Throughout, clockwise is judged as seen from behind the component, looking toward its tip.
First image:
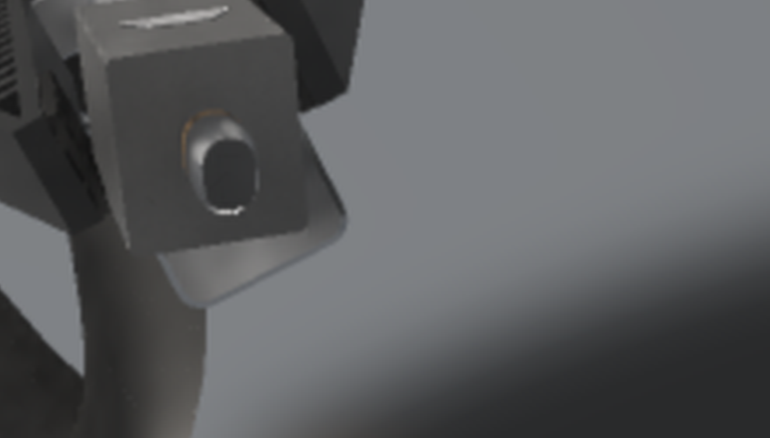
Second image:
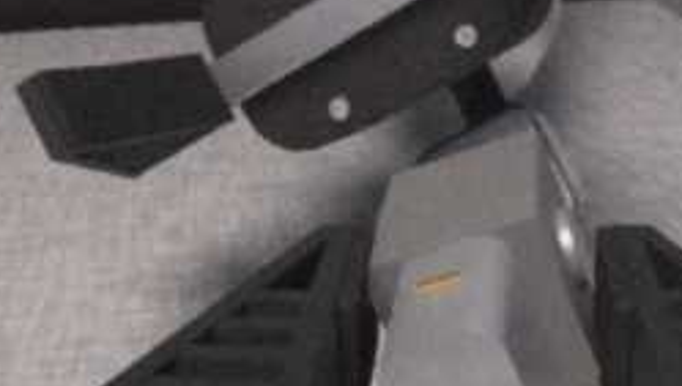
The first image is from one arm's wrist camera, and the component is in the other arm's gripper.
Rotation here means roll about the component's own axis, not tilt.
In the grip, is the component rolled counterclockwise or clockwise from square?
Counterclockwise
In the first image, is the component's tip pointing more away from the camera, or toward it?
Toward
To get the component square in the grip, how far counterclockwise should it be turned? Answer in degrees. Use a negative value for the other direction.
-21
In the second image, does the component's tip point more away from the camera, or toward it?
Away
